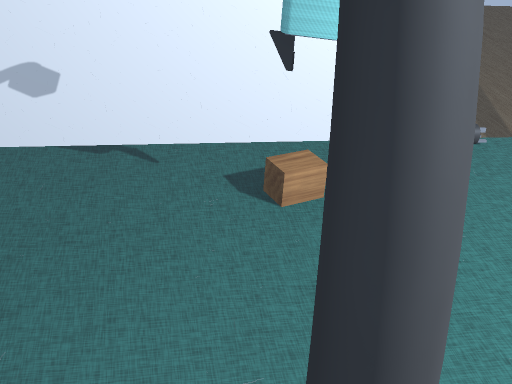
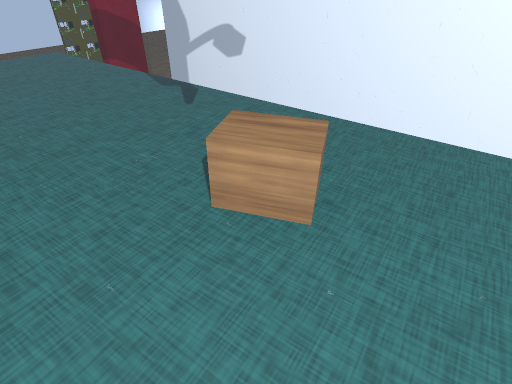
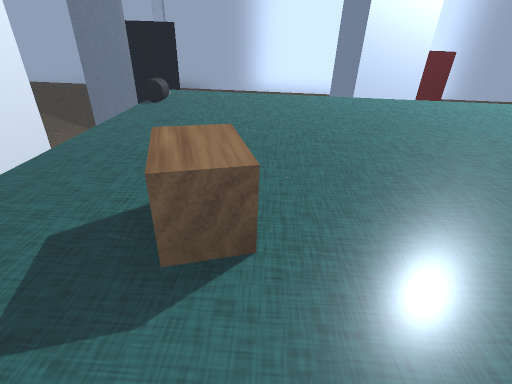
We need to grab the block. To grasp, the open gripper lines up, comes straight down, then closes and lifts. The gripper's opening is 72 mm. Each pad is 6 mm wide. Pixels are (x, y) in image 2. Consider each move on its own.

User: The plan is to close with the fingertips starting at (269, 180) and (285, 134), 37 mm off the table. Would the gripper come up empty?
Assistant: No.

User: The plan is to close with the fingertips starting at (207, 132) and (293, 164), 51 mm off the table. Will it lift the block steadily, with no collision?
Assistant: No.

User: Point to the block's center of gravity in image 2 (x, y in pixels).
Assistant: (269, 164)

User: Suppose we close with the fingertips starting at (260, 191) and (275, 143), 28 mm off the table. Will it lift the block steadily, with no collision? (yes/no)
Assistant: yes

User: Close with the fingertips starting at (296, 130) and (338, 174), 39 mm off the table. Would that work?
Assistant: No.

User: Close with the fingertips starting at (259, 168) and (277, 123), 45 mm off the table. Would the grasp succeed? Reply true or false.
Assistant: true

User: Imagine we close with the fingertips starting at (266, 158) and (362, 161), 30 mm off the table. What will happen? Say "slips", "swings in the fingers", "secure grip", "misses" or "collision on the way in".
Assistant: collision on the way in

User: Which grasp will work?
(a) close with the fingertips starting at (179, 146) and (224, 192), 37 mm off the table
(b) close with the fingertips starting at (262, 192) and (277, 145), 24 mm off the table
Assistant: (b)

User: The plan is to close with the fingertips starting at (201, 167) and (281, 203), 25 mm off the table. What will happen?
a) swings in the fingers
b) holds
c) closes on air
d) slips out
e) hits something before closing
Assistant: d

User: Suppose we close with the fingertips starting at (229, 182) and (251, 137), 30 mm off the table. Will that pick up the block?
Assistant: Yes.

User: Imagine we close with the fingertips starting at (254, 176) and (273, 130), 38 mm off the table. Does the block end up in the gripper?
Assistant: Yes.
